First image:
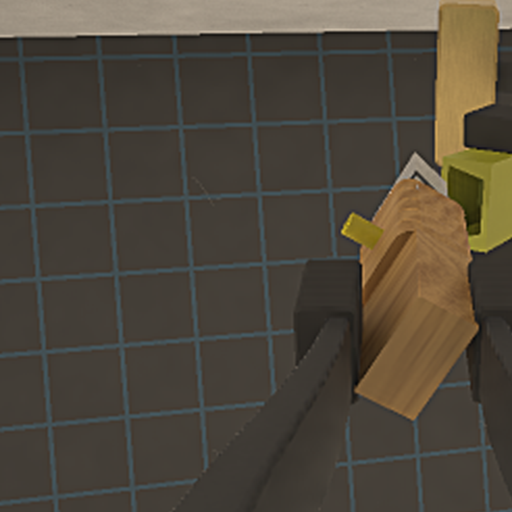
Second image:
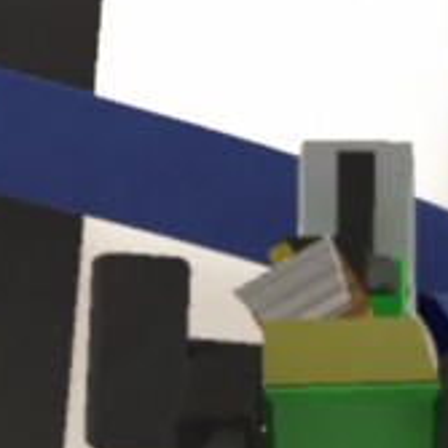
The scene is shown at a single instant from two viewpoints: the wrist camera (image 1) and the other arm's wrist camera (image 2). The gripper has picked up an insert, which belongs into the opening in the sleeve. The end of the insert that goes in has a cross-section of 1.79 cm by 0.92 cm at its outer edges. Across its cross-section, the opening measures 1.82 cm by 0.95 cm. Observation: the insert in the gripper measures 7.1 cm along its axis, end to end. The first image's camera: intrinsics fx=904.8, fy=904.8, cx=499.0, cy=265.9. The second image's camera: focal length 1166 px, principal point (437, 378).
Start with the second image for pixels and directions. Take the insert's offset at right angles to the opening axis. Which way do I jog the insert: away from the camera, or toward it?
away
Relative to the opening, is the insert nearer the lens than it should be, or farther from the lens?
Nearer
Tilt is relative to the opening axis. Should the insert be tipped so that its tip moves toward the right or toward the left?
Its tip should move toward the right.
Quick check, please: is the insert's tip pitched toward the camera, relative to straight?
Yes
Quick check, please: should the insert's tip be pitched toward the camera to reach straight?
No
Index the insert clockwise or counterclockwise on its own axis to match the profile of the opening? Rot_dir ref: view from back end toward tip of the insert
counterclockwise
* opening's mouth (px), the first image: (464, 204)
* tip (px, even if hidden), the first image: (411, 195)
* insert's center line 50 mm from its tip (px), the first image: (414, 297)
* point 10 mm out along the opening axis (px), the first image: (446, 212)
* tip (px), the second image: (294, 287)
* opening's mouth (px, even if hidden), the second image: (340, 360)
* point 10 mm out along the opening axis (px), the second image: (335, 332)
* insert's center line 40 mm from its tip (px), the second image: (317, 314)
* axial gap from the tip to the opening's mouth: 2.26 cm
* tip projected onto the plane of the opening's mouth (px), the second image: (300, 343)
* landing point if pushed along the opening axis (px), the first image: (455, 180)
